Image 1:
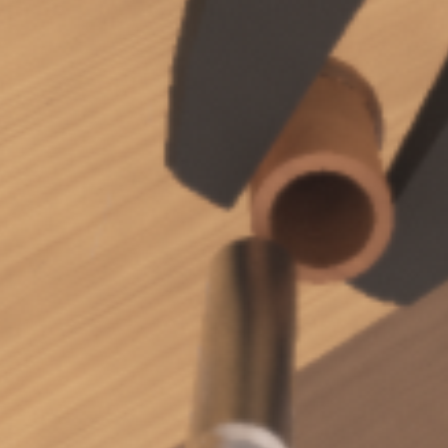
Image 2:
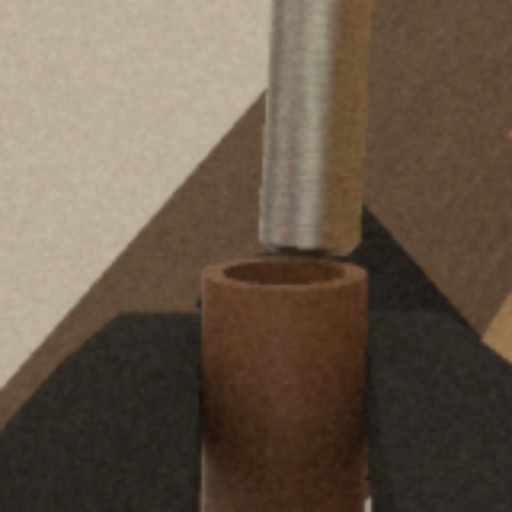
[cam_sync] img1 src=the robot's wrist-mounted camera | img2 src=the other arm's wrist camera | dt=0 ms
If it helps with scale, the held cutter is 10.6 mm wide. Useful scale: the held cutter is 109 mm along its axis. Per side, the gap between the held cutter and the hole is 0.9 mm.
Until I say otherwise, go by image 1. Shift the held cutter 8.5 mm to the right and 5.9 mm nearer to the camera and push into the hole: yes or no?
No. Swing the held cutter's tail end 3° to the right, pivoting on its leading end. Then make that move, and push it straight in.

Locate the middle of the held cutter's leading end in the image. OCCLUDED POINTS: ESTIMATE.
(253, 274)

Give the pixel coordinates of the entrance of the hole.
(321, 219)

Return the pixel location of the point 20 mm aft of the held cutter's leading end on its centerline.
(247, 347)

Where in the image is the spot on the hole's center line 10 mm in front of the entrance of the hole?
(326, 253)

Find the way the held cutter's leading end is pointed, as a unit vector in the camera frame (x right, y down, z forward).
[0.06, -0.44, 0.89]

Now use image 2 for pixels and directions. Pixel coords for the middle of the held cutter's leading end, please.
(308, 250)

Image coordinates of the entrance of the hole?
(284, 272)

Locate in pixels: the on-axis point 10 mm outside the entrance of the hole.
(284, 172)

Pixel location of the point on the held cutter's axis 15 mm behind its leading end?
(316, 108)

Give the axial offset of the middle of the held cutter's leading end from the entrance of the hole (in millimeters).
0.4

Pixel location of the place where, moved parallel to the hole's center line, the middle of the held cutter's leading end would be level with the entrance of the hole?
(308, 254)

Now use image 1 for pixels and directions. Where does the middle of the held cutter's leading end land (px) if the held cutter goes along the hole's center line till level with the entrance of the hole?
(253, 273)
